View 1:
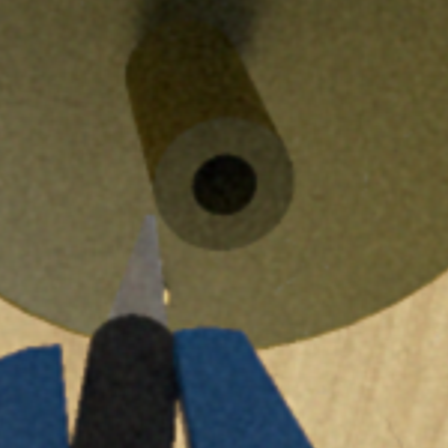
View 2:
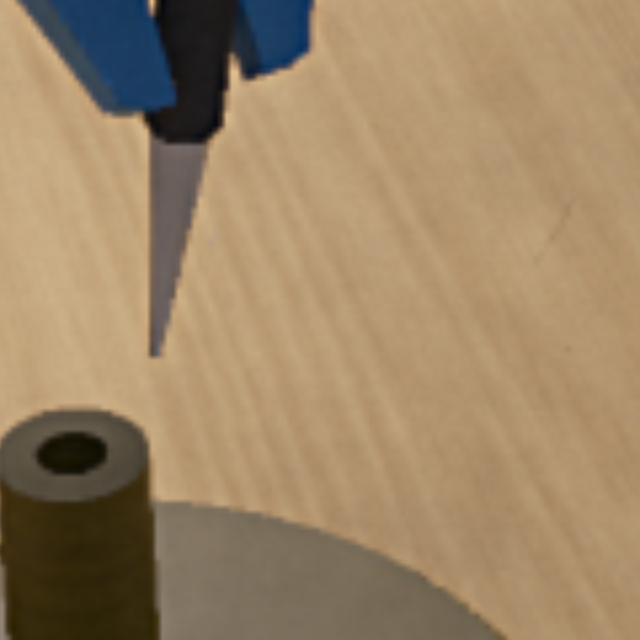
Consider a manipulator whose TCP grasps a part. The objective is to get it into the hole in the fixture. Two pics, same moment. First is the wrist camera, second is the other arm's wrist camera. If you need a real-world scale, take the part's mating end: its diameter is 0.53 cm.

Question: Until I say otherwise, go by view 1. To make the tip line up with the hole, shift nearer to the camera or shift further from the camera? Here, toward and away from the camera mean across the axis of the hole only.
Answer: Further

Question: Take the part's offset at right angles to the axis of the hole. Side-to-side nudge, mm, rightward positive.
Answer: 7.4 mm

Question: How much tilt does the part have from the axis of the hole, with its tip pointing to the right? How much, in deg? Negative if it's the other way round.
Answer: 9

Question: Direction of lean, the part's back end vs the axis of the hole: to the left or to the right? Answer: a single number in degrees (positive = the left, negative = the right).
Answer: 9

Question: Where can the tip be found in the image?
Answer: [150, 220]

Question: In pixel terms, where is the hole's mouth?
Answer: [224, 185]

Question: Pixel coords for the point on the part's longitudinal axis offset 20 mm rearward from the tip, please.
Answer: [135, 338]

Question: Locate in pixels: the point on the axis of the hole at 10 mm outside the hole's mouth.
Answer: [242, 232]

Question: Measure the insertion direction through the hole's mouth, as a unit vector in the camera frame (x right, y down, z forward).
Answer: [-0.11, -0.23, 0.97]

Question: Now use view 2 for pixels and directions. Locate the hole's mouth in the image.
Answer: [71, 453]

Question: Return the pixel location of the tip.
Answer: [155, 354]

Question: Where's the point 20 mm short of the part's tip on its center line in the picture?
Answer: [179, 147]

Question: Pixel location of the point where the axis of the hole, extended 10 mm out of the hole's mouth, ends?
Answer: [65, 357]

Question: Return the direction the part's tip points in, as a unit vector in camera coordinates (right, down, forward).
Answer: [-0.13, 0.91, 0.39]

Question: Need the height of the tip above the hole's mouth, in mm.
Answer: 8.1

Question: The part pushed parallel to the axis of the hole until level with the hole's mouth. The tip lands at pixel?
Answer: [159, 431]

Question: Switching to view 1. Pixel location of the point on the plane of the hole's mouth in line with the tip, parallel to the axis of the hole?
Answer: [140, 182]
